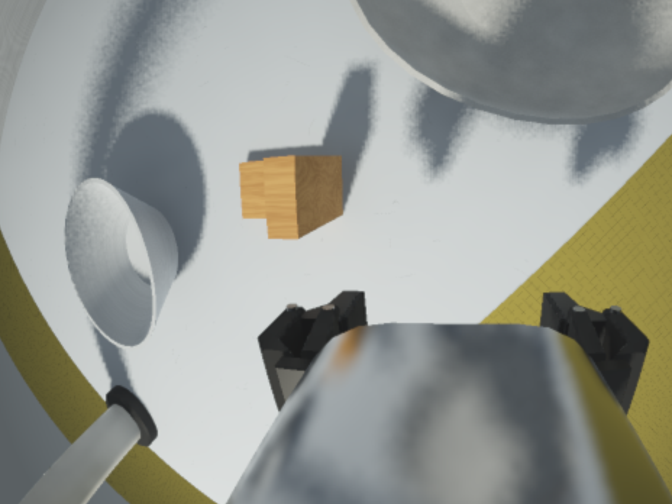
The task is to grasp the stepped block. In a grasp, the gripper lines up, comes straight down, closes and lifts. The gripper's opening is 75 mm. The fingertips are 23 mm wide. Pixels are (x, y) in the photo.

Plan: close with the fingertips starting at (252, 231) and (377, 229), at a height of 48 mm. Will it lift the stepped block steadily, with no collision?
Yes.
